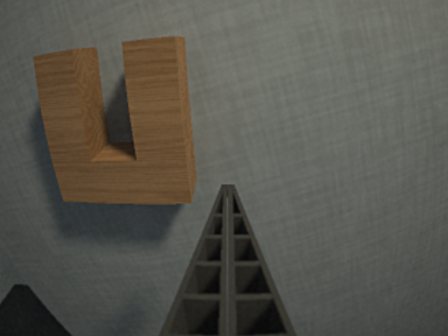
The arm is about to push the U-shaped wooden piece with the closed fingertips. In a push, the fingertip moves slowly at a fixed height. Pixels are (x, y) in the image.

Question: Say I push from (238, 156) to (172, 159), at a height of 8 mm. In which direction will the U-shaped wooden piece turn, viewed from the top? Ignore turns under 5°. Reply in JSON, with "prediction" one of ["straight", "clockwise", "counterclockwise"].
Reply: {"prediction": "clockwise"}
